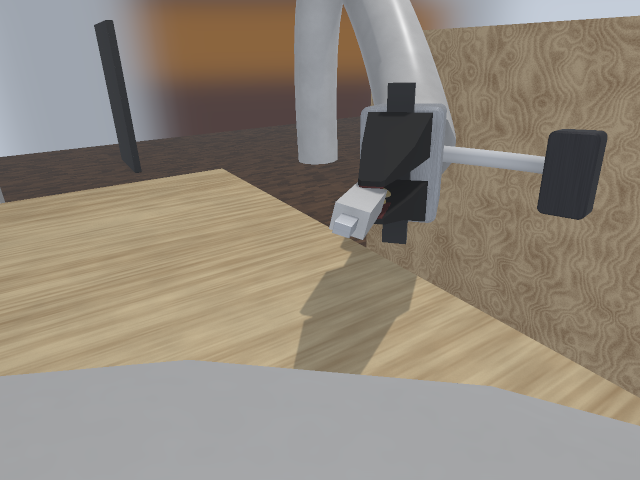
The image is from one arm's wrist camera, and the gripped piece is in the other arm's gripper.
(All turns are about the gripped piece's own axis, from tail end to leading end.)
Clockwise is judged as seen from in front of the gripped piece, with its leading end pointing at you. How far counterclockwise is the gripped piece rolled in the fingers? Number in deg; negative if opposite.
-14
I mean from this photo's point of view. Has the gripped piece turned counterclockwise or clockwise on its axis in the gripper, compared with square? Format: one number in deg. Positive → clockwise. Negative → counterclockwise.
14
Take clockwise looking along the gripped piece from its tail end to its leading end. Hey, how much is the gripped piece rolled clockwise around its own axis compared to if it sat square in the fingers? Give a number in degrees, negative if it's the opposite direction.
-14
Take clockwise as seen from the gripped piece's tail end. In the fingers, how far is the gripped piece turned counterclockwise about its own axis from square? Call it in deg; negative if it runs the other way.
14
